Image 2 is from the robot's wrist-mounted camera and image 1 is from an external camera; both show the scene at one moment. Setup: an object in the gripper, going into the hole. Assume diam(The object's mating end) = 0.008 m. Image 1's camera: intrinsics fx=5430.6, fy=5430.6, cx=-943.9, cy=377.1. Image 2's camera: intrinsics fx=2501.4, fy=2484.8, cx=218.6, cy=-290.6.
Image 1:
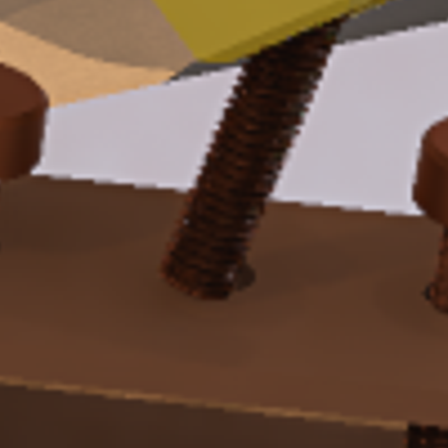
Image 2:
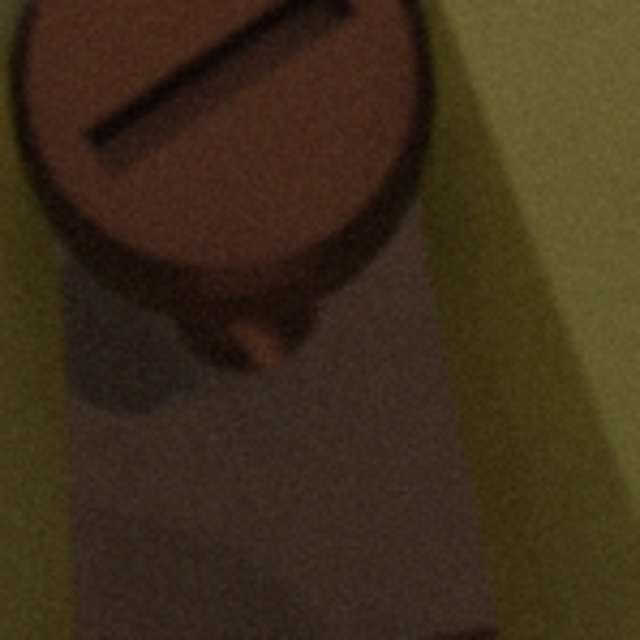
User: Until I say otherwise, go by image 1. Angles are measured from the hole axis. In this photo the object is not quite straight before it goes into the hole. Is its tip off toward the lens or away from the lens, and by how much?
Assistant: Toward the lens, 9°

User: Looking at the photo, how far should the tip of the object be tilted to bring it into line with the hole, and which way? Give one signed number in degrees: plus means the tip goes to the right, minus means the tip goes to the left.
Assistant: 13°

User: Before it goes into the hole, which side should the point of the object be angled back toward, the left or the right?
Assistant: It should be angled back toward the right.

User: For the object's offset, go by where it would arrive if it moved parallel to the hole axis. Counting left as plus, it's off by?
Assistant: 1.5 mm

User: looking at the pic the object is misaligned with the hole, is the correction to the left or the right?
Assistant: to the right

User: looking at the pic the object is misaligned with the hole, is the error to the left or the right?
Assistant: to the left

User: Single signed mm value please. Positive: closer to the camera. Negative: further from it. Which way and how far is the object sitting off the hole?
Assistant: 5.4

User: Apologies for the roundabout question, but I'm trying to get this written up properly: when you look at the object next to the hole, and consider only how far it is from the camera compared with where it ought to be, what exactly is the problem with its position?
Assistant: It's too close to the camera

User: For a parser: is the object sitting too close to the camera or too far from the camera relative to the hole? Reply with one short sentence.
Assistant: It is too close to the camera.
